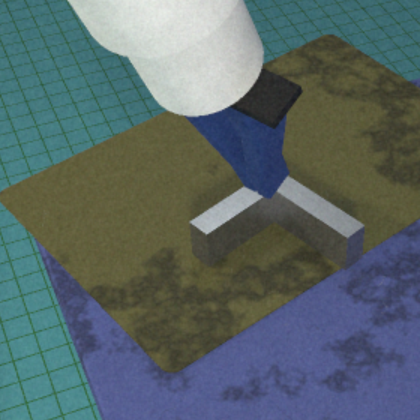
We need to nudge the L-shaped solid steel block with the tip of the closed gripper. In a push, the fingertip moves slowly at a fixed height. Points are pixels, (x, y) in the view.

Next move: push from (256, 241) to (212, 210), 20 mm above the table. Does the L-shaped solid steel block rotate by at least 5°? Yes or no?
Yes
